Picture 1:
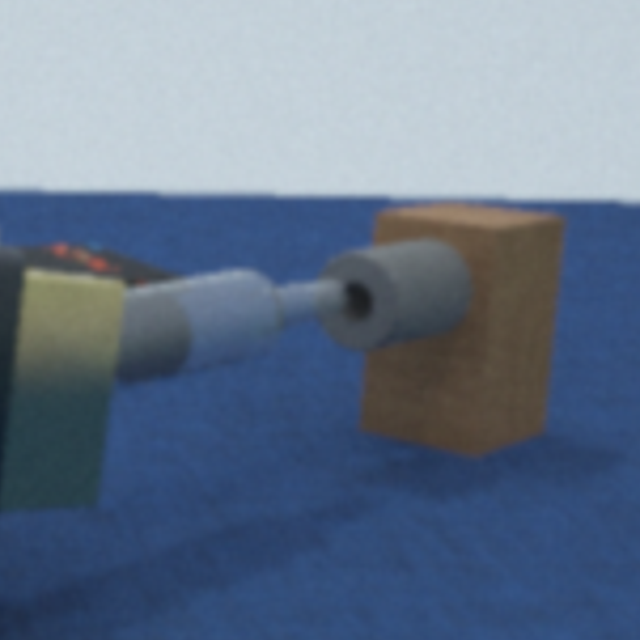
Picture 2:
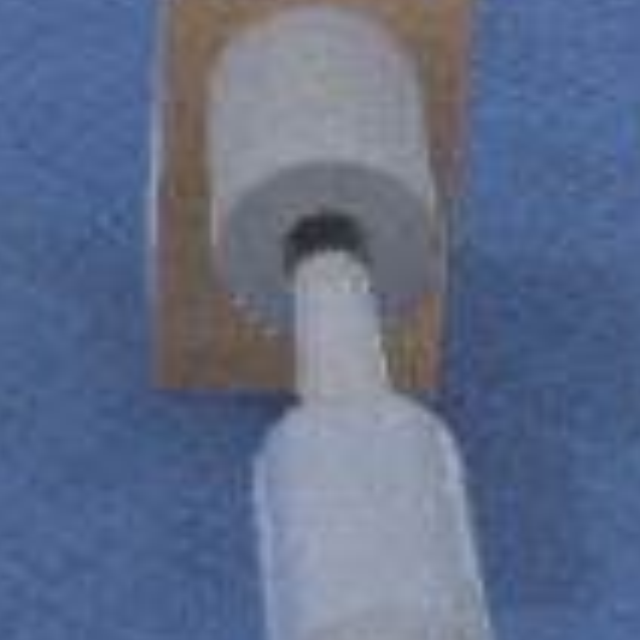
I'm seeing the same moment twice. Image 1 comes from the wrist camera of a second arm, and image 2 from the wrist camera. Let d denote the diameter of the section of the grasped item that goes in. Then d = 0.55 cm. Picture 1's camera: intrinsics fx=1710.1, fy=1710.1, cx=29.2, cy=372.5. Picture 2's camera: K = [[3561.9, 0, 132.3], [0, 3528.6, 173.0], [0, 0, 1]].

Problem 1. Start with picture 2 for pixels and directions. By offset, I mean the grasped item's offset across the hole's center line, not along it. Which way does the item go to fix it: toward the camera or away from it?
Away from the camera, 1 mm.
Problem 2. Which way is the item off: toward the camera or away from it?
Toward the camera, 1 mm.
